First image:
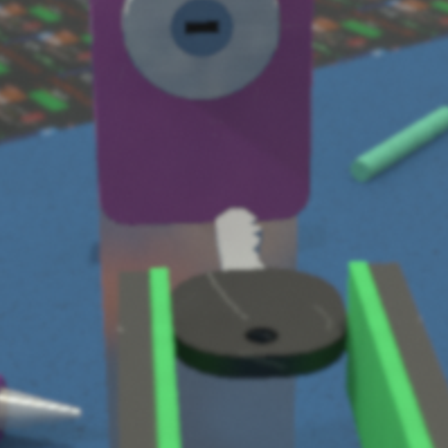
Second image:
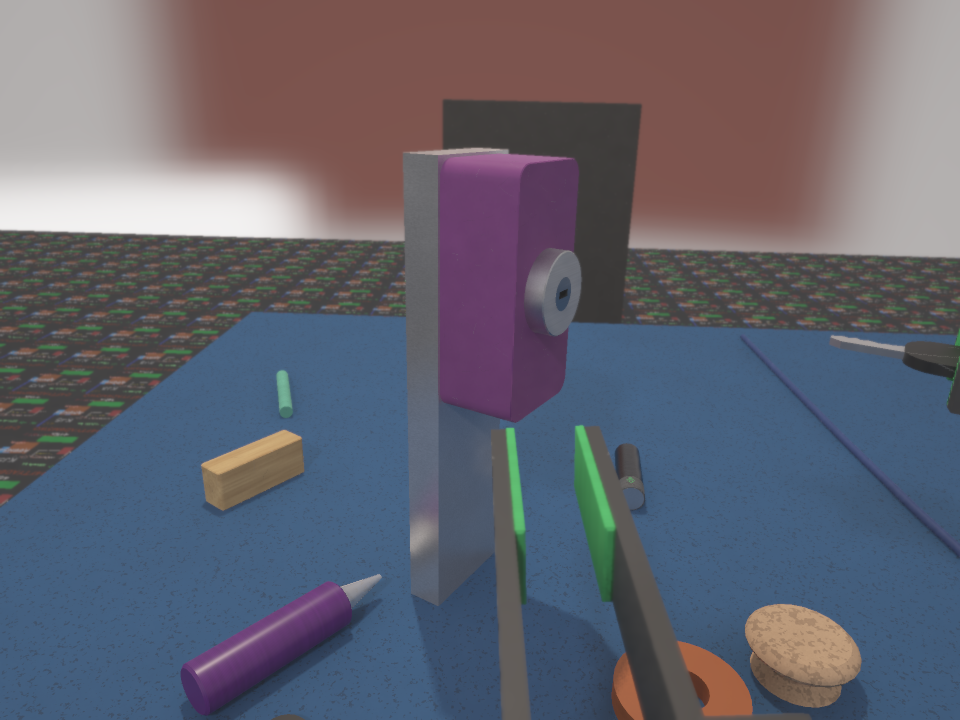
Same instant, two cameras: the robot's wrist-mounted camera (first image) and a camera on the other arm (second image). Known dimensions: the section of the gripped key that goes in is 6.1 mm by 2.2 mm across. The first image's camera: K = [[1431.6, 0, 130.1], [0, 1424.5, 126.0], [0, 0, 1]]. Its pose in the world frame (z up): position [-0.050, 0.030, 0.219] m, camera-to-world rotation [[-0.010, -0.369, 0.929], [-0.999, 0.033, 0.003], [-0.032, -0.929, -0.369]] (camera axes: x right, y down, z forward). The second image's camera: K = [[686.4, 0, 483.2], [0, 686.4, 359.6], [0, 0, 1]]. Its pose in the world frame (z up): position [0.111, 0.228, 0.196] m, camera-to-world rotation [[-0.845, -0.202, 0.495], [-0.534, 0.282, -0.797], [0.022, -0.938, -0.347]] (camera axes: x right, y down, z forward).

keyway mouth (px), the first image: (201, 27)
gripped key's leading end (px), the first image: (236, 216)
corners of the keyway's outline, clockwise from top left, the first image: (184, 21), (219, 20), (219, 33), (184, 34)
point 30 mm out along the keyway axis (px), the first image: (211, 80)
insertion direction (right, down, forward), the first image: [-0.01, -0.37, 0.93]
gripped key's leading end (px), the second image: (830, 340)
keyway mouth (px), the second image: (563, 294)
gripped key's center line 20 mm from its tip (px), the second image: (910, 353)
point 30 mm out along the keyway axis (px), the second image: (646, 308)
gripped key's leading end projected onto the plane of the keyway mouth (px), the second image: (563, 294)
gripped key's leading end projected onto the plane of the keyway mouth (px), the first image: (201, 27)

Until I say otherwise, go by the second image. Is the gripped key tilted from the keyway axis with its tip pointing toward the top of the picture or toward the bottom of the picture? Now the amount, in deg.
0°

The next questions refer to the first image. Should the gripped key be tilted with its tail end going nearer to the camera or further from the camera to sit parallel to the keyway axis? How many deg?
0°
